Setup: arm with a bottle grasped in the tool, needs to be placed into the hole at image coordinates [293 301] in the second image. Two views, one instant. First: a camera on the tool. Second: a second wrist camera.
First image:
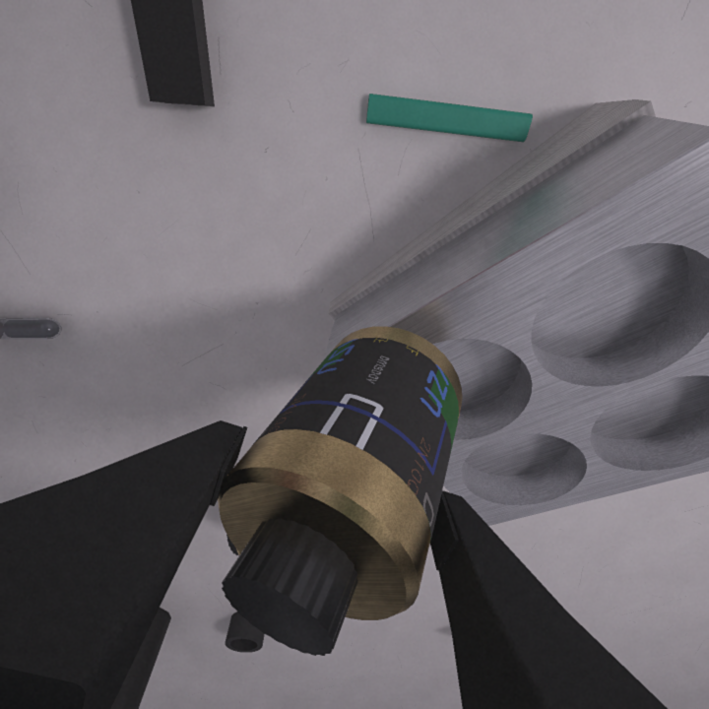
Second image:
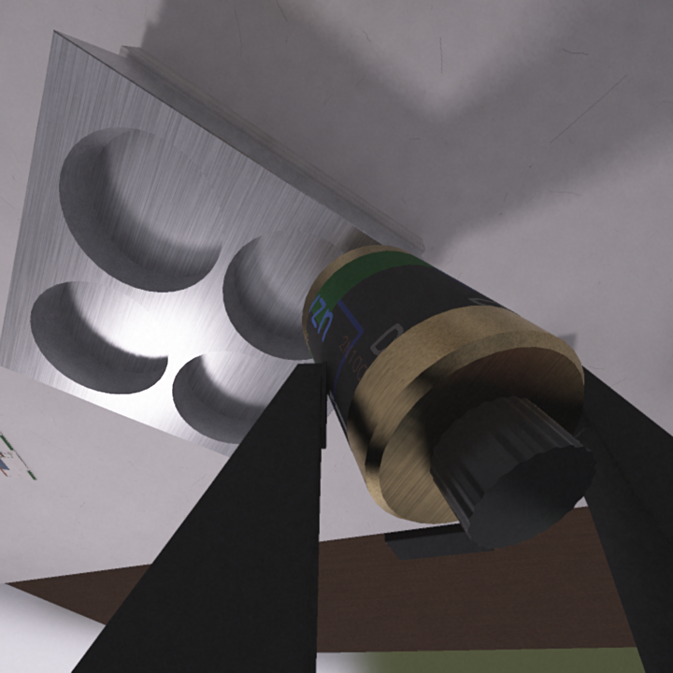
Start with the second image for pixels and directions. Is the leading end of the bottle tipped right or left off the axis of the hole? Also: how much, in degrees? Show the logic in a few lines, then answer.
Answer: Leading end at (368, 312)
50 mm back along its center line: (446, 402)
If it were straight, that would be at (386, 410)
The difference has a component of 60.6 px right
At about 4.48 px/mm, that's 60.6 / 4.48 = 13.5 mm
Its back end leans asin(13.5 / 50) = 16° that way, so its leading end points left
Answer: 16° left

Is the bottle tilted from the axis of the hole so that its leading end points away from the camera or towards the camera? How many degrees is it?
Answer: 2° away
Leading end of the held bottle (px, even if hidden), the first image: (392, 385)
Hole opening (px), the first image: (458, 394)
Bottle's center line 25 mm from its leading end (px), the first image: (368, 433)
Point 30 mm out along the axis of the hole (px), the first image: (469, 461)
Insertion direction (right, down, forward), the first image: [0.11, -0.60, 0.79]
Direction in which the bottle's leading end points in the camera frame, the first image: [0.37, -0.50, 0.78]
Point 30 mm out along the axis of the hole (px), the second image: (282, 343)
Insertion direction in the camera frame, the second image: [0.00, -0.49, 0.87]
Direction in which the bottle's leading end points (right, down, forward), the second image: [-0.27, -0.46, 0.85]
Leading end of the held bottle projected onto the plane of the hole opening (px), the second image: (366, 303)
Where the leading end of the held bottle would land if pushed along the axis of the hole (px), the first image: (393, 370)
